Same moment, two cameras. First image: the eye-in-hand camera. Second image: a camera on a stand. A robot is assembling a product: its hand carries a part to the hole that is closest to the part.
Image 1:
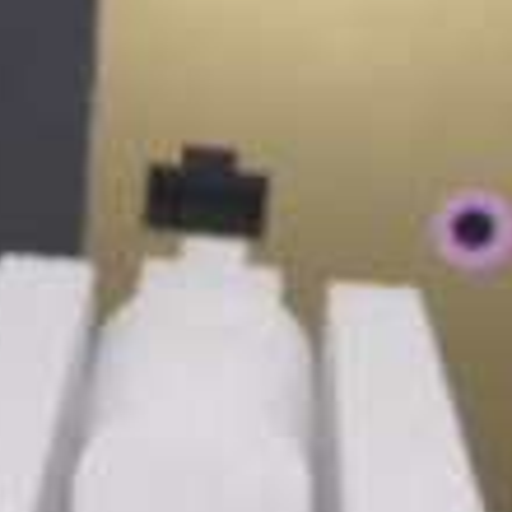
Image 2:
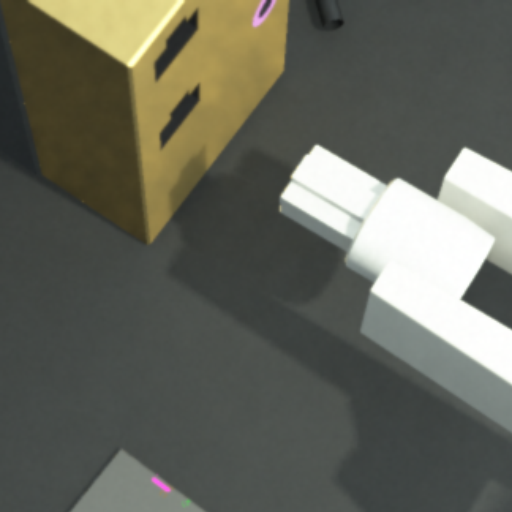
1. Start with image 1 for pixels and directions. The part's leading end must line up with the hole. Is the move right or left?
left
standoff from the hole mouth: 23.7 mm
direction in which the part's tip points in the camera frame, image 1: [-0.05, -0.32, 0.95]
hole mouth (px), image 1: (206, 201)
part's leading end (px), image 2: (297, 178)
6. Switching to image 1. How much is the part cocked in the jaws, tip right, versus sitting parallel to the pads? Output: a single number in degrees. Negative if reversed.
0
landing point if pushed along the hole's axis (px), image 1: (229, 205)
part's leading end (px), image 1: (209, 298)
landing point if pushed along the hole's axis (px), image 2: (187, 106)
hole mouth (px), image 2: (180, 116)
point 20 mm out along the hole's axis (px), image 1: (186, 278)
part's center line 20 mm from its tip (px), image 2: (394, 235)
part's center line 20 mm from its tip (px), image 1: (200, 402)
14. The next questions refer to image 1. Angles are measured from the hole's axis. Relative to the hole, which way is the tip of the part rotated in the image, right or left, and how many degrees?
Left, 3 degrees
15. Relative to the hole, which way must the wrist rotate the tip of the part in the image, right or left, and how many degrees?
Right, 3 degrees
